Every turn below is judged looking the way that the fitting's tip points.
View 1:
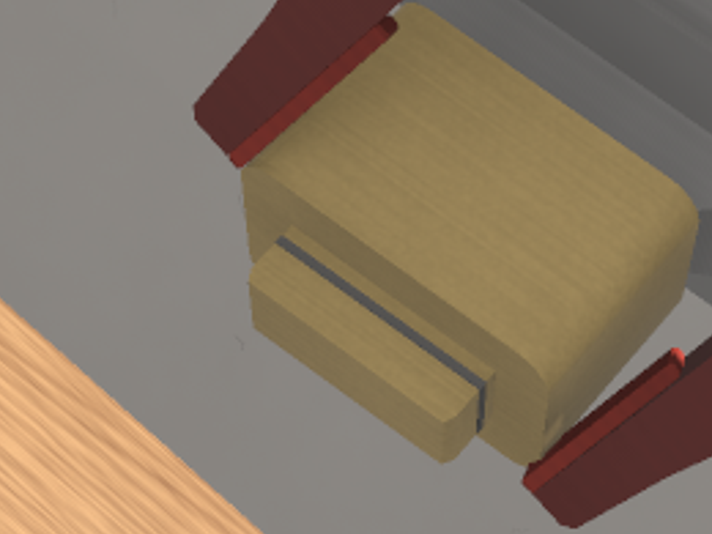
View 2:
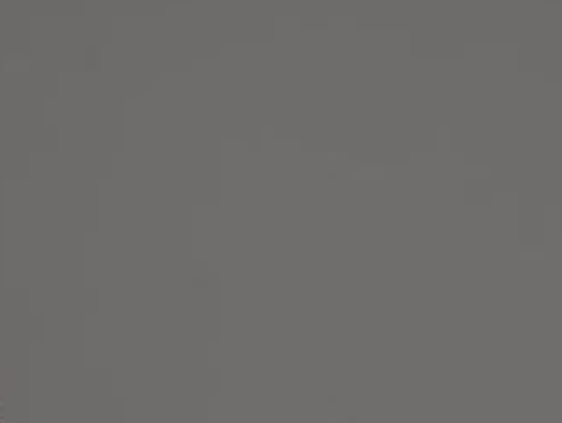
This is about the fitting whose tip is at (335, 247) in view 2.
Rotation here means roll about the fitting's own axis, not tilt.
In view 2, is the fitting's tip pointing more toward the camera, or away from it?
away

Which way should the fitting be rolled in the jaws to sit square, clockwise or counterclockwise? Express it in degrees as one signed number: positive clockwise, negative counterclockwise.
-25

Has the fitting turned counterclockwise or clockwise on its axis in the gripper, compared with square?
clockwise
